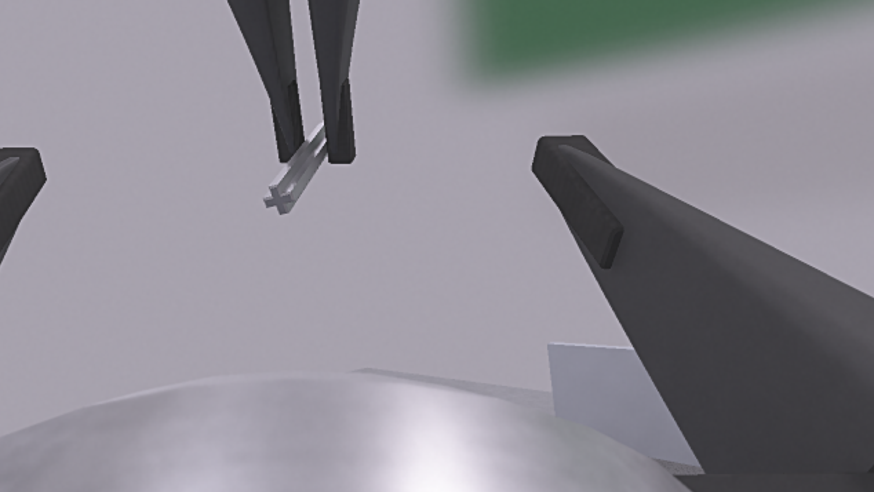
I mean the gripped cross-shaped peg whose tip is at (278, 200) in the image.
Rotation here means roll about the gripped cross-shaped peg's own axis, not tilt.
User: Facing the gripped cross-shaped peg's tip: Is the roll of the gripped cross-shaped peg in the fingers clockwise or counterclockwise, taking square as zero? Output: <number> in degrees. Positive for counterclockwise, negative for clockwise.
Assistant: 15
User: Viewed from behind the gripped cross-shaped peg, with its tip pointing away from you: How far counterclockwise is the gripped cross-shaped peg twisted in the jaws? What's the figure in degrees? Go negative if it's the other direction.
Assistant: -15
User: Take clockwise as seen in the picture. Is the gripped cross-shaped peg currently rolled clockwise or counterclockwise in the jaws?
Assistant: Counterclockwise
